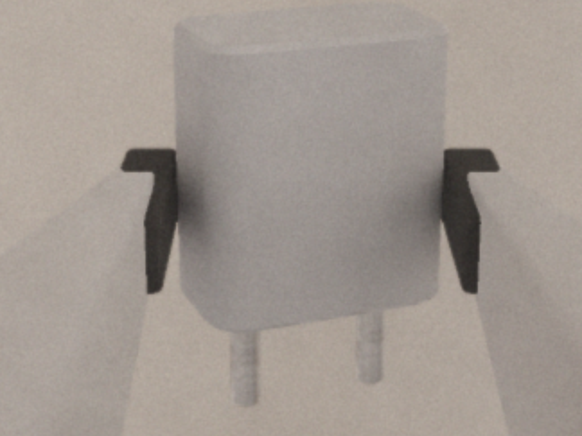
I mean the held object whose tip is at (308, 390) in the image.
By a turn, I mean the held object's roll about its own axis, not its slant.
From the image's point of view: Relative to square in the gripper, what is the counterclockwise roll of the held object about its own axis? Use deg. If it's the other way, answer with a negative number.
21

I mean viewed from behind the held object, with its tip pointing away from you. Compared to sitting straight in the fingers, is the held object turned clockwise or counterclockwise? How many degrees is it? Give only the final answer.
21° counterclockwise
